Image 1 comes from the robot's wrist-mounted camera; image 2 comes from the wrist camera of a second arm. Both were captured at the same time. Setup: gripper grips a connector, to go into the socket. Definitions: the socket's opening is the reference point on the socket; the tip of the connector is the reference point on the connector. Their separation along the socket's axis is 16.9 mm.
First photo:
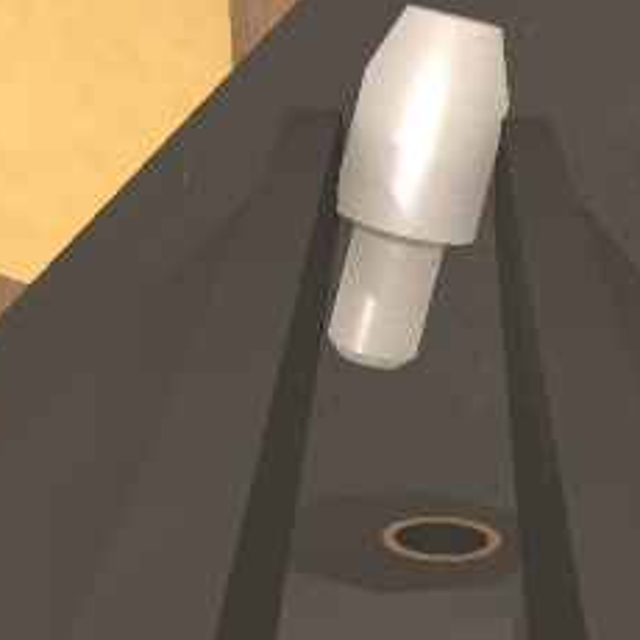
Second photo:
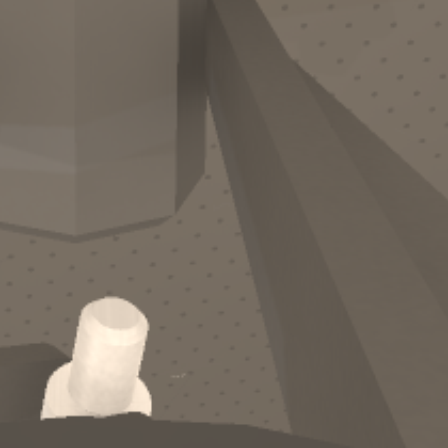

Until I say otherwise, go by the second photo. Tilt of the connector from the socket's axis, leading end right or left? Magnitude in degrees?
9° right
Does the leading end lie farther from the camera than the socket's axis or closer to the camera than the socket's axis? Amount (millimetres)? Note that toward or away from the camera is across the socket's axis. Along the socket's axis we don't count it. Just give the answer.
4 mm closer
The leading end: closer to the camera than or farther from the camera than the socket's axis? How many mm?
4 mm closer
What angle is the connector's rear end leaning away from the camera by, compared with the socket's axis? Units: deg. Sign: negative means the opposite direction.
8
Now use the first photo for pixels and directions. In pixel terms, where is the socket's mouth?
(441, 538)
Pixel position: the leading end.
(368, 356)
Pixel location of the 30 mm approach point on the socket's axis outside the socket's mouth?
(452, 233)
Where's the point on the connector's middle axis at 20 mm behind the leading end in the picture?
(417, 162)
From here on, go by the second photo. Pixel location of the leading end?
(116, 313)
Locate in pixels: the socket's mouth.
(58, 180)
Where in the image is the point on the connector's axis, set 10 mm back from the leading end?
(103, 373)
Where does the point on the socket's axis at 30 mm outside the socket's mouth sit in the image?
(60, 384)
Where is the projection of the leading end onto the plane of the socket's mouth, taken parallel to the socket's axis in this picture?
(116, 193)
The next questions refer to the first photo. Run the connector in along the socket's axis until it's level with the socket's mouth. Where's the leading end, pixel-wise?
(363, 523)
